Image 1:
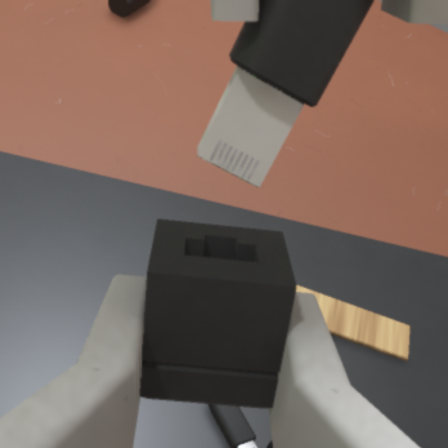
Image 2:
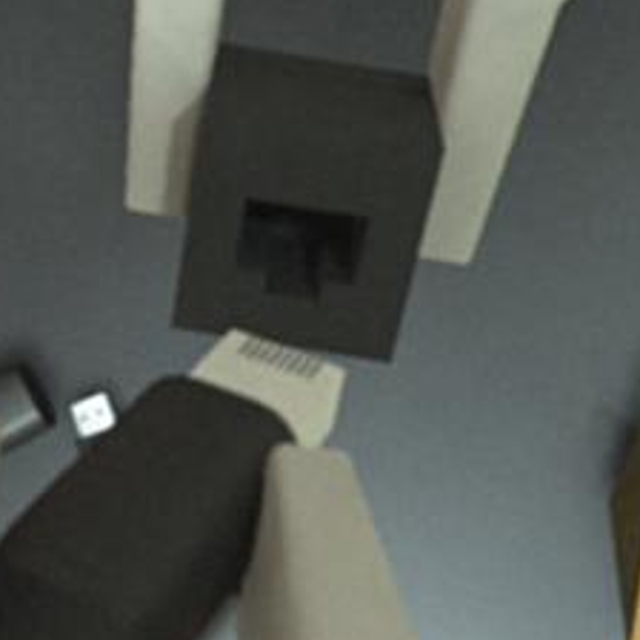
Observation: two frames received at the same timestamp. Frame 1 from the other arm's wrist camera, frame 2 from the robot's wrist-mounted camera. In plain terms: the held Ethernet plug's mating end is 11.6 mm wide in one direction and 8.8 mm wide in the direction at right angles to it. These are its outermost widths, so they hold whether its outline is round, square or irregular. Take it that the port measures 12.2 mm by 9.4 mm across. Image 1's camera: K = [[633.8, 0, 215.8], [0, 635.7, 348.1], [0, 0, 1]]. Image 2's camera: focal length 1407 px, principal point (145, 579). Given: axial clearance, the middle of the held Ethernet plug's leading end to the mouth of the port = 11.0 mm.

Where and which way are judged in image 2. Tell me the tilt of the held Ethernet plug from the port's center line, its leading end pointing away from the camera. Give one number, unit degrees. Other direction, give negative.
-1
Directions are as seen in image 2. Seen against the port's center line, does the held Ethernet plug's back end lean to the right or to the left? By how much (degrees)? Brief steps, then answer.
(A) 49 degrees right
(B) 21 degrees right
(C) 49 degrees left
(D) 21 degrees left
Leading end at (283, 378)
30 mm back along its center line: (140, 544)
If it were straight, that would be at (275, 556)
The difference has a component of 137.2 px to the left
At about 12.55 px/mm, that's 137.2 / 12.55 = 10.9 mm
Its back end leans asin(10.9 / 30) = 21° that way, so its leading end points to the right
Final answer: D
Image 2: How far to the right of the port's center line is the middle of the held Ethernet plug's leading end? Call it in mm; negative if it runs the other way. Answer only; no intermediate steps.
-1.3
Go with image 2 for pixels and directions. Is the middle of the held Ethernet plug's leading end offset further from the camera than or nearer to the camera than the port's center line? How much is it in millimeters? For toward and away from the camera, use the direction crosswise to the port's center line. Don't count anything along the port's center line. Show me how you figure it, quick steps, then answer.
Image 2: leading end at (283, 378), port at (301, 243)
Image 1: leading end at (227, 168), port at (221, 249)
Let g be the gap along the axis, d the offset away from image 2's camera, and s the offset to the right in image 2
s ≈ -1.3 mm
In image 2 it looks 12.5 mm out along the axis: 0.38 g + 0.93 d + 0.01 s = 12.5
In image 1 it looks 13.7 mm out along the axis: 0.92 g + 0.38 d - 0.09 s = 13.7
Solving: g = 11.1 mm, d = 8.9 mm
Final answer: Further, 8.9 mm
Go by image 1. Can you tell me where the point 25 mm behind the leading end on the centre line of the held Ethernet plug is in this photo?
(302, 20)
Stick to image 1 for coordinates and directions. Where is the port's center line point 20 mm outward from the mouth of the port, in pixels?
(236, 126)
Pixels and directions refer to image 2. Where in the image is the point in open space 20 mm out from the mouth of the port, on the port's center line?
(299, 333)
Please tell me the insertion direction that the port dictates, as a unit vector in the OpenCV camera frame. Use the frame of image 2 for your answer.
[0.10, -0.58, 0.81]
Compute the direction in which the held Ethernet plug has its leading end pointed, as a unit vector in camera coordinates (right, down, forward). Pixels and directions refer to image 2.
[0.45, -0.54, 0.71]
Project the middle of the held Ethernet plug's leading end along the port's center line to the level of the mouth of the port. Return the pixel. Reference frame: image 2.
(285, 327)
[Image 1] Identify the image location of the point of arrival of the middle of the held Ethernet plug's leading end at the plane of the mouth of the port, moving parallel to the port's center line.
(219, 229)
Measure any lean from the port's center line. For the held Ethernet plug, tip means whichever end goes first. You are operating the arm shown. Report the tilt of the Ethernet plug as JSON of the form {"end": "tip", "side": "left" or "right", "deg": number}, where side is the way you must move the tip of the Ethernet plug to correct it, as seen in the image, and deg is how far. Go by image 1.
{"end": "tip", "side": "right", "deg": 21}
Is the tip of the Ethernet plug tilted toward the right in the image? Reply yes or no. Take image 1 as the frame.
no
